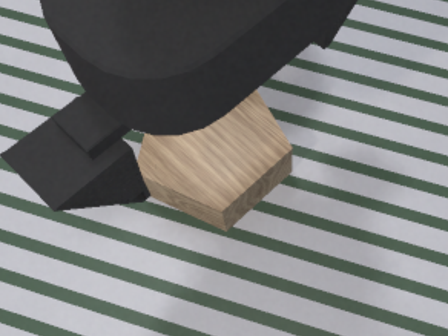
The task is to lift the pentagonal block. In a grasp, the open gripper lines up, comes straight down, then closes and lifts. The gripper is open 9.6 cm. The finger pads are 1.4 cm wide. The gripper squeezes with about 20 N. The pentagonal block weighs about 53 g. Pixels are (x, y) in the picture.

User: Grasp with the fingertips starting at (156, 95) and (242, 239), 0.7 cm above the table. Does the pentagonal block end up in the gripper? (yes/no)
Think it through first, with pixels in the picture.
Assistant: Way in: clear.
The fingers overlap it by 1.6 cm from their tips.
Width at the pads: 7.5 cm
Once gripped, the pads press on it head-on.
Weight: about 53 g
Center of mass: (213, 150), 1.1 cm horizontally from the middle of where it's gripped
The pads can hold that.
Answer: yes
